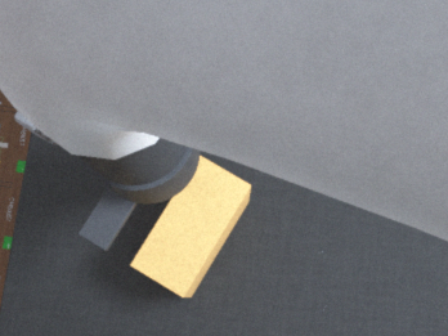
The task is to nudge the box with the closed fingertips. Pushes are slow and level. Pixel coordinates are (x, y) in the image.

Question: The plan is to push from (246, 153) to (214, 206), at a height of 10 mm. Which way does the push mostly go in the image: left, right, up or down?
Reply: down

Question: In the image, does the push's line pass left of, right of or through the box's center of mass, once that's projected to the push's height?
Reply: Through it

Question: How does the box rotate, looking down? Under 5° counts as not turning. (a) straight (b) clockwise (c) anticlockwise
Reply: a
